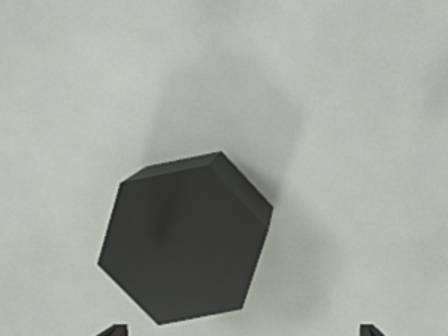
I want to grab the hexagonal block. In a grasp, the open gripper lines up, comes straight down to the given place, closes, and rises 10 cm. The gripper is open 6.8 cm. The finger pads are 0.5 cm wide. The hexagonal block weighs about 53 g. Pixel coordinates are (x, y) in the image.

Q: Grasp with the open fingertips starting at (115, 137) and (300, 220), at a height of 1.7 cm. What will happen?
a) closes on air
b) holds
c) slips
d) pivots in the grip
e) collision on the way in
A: c
